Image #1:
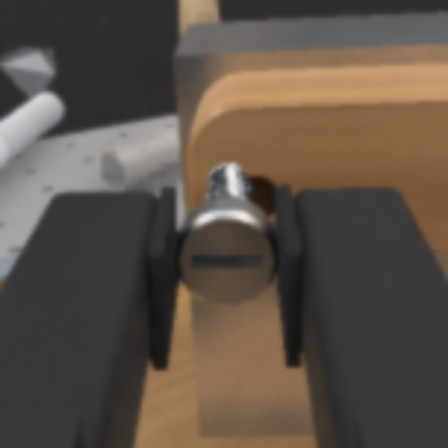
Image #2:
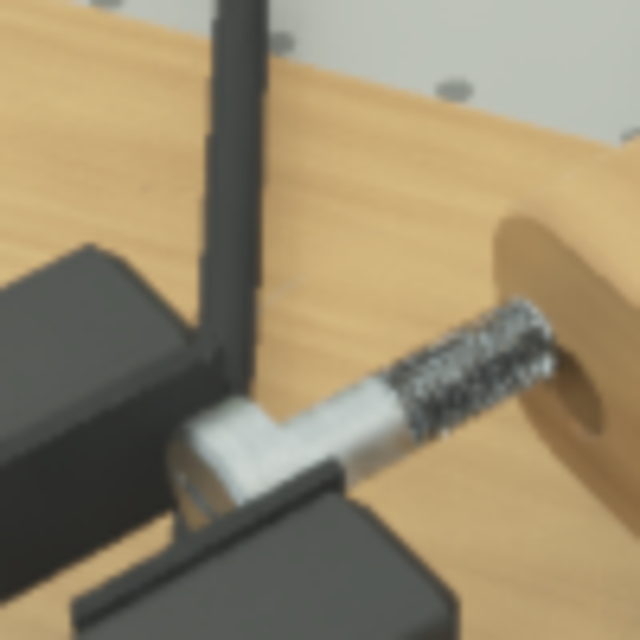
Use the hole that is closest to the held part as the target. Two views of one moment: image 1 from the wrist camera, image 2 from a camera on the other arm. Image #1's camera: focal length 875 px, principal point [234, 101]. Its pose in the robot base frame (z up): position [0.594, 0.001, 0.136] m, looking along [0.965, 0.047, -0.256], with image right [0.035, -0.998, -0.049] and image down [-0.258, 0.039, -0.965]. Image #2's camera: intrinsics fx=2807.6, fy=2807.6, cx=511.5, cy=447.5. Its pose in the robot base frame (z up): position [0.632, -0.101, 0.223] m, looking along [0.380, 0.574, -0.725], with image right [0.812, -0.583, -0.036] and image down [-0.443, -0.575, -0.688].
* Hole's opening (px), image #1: [256, 199]
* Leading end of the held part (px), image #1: [228, 183]
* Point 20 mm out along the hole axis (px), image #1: [254, 263]
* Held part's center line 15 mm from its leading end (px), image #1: [227, 225]
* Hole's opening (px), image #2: [572, 393]
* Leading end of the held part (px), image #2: [534, 334]
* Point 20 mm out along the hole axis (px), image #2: [316, 532]
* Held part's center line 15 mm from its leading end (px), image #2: [347, 438]
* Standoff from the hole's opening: 0.3 mm
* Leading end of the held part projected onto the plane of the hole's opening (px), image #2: [537, 333]
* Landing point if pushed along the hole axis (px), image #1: [228, 183]
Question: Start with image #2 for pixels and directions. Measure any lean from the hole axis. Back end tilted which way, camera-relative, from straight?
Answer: Toward the camera.
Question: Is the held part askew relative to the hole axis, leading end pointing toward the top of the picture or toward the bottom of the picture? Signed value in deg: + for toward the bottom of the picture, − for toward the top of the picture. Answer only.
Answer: -1
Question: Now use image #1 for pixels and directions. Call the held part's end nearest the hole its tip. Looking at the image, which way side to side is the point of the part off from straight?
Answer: Left
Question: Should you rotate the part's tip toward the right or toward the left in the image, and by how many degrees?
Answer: Toward the right, 2°
